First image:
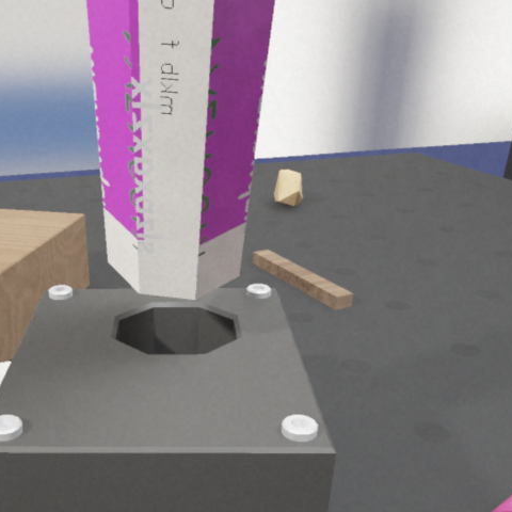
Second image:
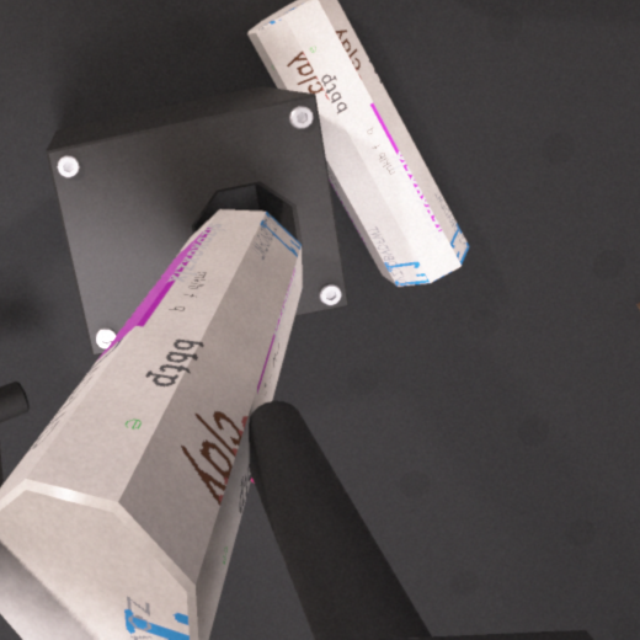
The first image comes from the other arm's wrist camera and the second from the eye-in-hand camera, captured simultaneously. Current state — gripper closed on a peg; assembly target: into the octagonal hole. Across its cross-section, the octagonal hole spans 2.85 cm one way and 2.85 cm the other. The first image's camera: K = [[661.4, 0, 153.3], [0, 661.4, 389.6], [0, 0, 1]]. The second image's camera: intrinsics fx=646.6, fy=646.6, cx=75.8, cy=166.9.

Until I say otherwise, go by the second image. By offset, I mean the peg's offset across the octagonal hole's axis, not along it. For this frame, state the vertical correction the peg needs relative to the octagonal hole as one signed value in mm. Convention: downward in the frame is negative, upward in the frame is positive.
+1.3 mm
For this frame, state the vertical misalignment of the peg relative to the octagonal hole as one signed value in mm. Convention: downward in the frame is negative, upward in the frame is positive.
-1.3 mm
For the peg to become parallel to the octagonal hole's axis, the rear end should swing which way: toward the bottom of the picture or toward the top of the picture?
up
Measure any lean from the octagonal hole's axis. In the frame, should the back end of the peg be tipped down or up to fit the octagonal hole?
up
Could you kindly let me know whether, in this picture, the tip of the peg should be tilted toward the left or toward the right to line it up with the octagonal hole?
The tip should be tilted toward the left.
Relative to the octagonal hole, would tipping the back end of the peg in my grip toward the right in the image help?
Yes
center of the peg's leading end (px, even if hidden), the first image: x=176, y=253
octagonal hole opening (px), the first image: x=176, y=326
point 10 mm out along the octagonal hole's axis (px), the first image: x=176, y=286
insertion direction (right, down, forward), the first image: [0.02, 0.87, 0.49]
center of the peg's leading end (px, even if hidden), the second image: x=245, y=261
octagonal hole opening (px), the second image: x=247, y=236
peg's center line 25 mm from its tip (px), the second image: x=224, y=302
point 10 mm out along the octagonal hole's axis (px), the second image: x=256, y=246
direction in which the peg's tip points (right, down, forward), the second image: [0.42, -0.25, 0.87]
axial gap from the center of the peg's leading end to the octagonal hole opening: 19.7 mm
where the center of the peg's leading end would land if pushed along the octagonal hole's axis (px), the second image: x=229, y=240
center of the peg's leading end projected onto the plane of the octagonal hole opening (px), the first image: x=176, y=335
